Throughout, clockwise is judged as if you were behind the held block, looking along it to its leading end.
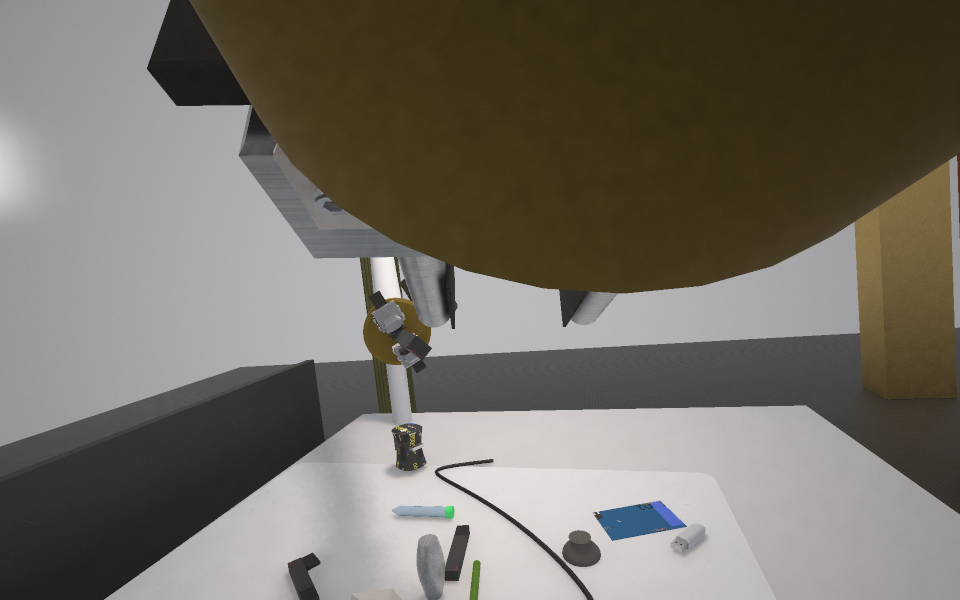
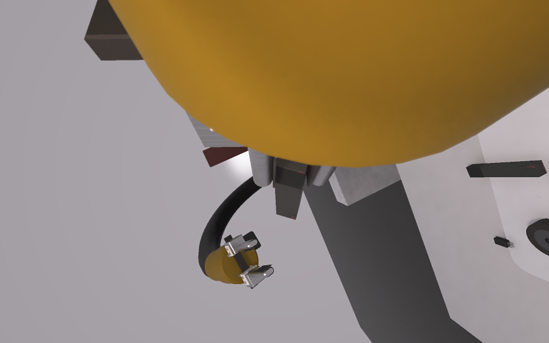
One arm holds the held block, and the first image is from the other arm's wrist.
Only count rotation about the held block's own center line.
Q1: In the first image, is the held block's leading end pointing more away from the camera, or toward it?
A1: Toward
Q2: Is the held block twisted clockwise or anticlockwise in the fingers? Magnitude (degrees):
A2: Clockwise, 18 deg
